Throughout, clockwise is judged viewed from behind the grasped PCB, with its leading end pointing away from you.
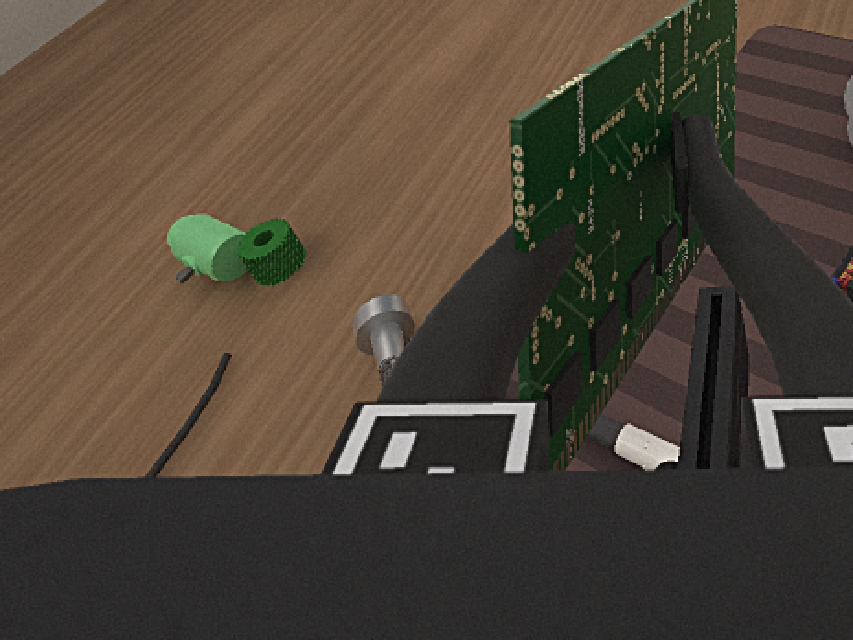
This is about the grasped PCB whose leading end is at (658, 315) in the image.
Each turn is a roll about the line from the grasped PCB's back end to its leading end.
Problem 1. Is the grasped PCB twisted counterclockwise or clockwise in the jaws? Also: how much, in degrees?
Clockwise, 21°

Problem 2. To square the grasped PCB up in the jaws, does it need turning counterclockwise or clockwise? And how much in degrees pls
Counterclockwise, 21°
